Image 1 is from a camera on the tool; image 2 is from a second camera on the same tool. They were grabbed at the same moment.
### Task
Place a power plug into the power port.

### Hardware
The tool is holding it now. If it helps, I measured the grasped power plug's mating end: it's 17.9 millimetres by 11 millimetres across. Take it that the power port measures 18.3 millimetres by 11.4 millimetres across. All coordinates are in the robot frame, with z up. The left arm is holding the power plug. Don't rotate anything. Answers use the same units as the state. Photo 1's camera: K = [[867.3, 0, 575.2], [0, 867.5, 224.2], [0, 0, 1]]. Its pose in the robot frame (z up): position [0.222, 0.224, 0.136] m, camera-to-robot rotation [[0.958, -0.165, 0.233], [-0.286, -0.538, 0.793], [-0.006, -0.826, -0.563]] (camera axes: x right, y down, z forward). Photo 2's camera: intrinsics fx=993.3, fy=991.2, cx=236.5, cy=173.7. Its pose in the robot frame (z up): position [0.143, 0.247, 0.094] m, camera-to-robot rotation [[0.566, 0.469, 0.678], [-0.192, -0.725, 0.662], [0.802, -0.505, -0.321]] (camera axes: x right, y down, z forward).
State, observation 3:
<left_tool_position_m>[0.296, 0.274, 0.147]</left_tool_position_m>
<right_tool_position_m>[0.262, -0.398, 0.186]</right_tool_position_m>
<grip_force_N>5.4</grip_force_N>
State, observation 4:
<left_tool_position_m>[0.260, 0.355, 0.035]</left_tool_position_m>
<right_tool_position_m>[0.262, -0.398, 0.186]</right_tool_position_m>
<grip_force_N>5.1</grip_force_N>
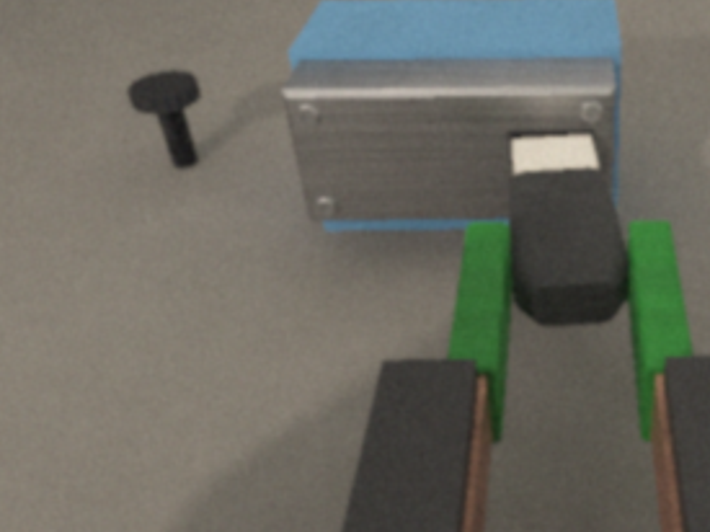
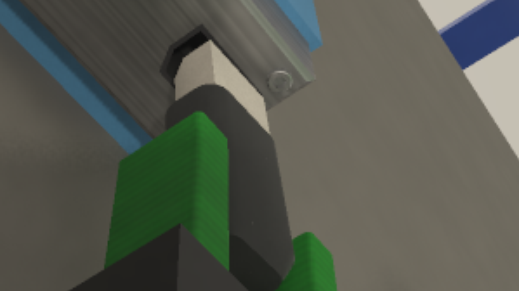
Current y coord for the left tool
0.355 m

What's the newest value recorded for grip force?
5.1 N
